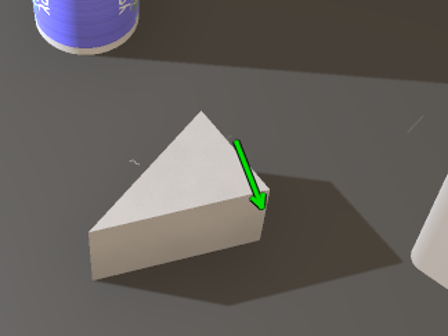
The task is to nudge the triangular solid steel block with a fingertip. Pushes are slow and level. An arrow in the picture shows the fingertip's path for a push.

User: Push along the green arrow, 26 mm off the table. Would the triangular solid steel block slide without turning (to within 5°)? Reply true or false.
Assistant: false
